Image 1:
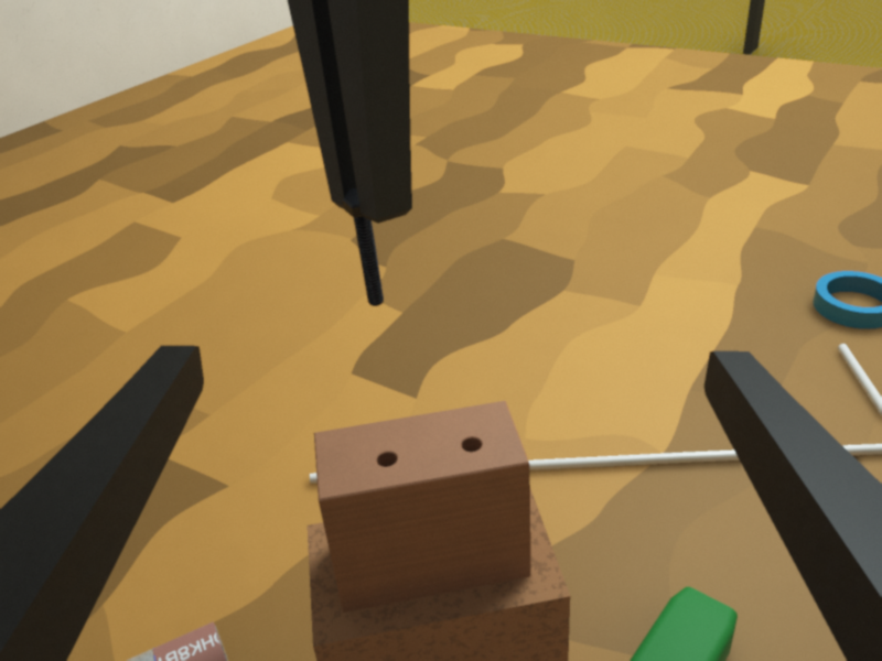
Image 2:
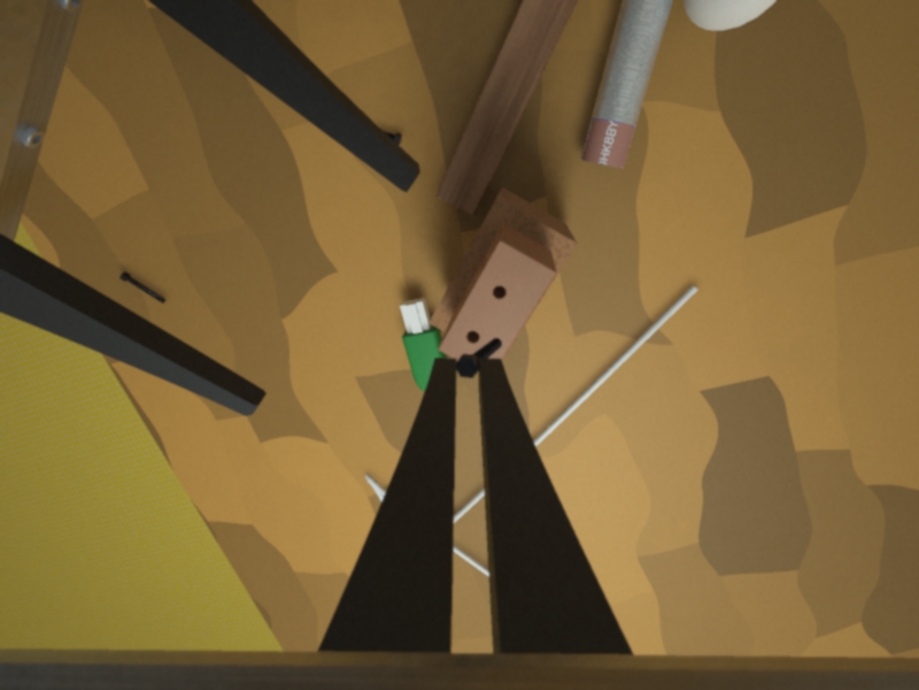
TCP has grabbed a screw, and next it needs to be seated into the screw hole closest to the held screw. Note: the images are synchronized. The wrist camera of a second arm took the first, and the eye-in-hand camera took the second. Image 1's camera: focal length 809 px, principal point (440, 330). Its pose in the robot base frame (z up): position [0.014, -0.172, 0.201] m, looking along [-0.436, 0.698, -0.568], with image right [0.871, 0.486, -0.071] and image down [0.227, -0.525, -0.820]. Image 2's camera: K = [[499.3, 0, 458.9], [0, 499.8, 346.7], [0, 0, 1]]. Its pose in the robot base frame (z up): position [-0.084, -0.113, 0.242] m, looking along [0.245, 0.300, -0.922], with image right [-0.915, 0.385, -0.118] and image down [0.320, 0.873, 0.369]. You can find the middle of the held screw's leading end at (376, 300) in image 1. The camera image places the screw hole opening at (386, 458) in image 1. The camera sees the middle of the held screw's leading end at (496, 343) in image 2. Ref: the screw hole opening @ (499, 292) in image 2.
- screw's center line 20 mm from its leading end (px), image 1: (362, 218)
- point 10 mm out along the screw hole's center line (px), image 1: (381, 422)
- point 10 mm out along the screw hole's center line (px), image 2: (497, 301)
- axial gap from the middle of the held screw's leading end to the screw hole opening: 36.7 mm
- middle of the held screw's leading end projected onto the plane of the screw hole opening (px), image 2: (502, 302)
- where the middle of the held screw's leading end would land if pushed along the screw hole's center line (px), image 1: (396, 448)

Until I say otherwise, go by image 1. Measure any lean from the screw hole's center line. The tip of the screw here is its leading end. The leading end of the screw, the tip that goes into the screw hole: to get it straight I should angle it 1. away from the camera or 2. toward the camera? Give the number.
2

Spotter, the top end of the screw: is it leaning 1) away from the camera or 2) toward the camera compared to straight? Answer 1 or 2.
2

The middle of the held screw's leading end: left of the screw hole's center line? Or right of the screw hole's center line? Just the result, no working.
right

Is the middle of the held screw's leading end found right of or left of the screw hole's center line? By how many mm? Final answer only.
right, 2.3 mm

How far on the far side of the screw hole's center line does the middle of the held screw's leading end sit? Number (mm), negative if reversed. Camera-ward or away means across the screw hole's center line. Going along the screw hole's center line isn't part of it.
2.5

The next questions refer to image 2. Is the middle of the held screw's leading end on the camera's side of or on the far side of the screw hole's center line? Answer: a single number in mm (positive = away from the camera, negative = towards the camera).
3.1

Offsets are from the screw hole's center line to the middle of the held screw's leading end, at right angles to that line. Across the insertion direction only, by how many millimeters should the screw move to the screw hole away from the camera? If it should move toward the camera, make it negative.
-3.1 mm
